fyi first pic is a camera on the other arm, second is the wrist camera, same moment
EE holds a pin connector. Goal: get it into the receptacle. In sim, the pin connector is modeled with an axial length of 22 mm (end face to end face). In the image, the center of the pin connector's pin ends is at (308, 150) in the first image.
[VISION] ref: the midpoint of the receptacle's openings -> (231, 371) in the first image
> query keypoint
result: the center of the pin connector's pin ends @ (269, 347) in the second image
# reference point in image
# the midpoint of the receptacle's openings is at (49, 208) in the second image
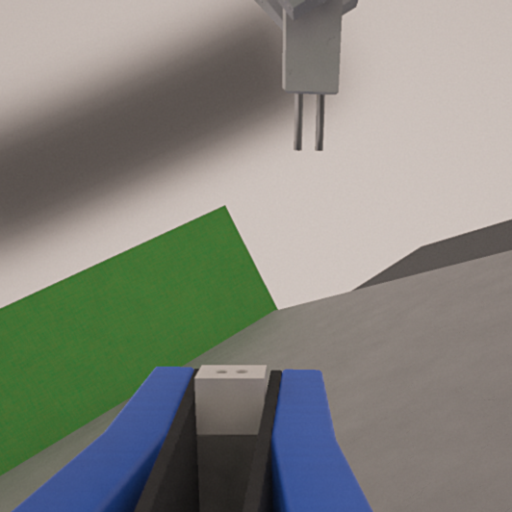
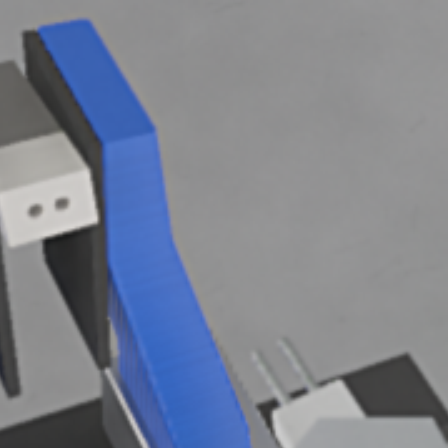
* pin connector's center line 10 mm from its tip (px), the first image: (310, 59)
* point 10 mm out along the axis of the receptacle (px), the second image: (84, 265)
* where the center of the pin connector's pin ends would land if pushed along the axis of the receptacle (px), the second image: (148, 183)
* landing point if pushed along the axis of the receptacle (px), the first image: (307, 372)
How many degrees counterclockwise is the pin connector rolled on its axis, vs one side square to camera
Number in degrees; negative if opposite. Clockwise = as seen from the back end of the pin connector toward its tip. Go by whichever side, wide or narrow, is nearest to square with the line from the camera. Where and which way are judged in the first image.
7.2
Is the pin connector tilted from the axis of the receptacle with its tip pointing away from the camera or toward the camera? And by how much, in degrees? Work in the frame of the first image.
away, 11.8 degrees
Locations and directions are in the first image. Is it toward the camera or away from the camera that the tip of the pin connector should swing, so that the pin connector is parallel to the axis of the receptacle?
toward
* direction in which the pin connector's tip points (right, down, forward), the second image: [-0.52, -0.71, 0.48]
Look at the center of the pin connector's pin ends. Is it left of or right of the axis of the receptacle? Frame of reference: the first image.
right
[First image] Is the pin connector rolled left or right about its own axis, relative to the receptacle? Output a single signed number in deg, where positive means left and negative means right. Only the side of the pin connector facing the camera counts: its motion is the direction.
-7.0
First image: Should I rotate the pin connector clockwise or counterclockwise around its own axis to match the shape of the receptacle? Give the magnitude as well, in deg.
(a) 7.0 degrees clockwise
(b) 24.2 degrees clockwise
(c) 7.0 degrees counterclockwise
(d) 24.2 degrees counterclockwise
a
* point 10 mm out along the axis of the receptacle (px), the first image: (230, 294)
